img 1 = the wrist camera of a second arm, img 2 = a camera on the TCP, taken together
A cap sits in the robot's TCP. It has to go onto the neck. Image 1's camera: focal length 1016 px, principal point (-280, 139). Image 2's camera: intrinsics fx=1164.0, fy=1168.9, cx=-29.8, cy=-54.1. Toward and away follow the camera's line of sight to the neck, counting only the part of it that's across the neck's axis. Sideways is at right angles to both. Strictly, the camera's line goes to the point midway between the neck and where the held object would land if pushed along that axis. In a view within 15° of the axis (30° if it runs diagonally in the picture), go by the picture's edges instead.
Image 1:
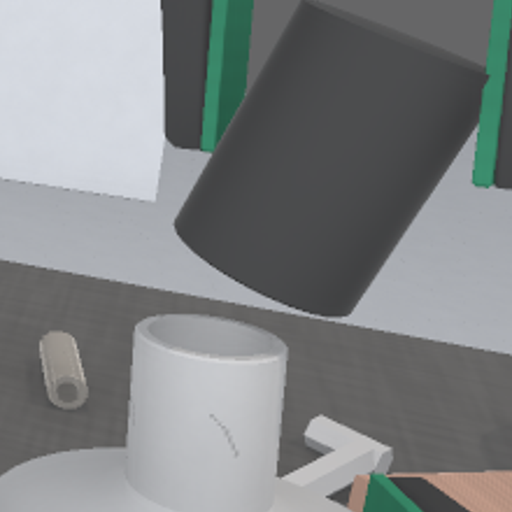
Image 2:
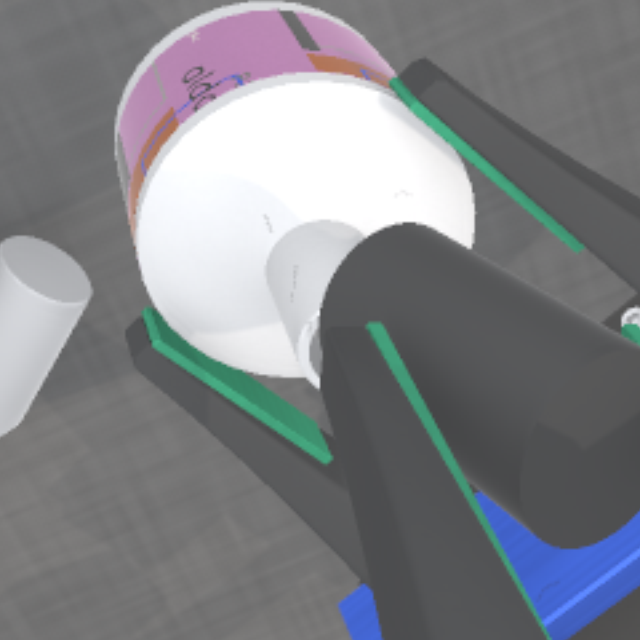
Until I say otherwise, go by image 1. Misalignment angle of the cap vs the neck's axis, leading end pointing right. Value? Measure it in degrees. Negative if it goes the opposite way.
-23
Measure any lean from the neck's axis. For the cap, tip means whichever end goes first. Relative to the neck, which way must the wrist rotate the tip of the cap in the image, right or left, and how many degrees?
Right, 23 degrees
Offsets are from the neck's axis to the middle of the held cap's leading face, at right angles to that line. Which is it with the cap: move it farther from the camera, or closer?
Move it closer to the camera, 8.8 mm.
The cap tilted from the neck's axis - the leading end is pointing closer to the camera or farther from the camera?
farther
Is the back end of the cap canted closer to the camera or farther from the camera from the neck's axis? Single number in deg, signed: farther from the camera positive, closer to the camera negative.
-3
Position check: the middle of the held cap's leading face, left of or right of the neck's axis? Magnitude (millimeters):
right, 3.9 mm
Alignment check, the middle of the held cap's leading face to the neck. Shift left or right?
left
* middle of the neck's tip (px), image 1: (209, 335)
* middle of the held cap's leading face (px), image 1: (258, 265)
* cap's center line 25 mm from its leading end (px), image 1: (393, 48)
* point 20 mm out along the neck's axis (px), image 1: (224, 136)
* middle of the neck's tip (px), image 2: (359, 349)
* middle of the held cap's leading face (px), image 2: (388, 303)
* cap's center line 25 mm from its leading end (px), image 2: (590, 441)
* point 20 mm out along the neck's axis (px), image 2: (422, 482)
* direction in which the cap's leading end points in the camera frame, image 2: [-0.36, -0.19, 0.91]
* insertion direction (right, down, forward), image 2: [0.01, -0.31, 0.95]
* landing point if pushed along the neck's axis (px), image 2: (372, 274)
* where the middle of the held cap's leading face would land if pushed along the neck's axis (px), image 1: (254, 315)
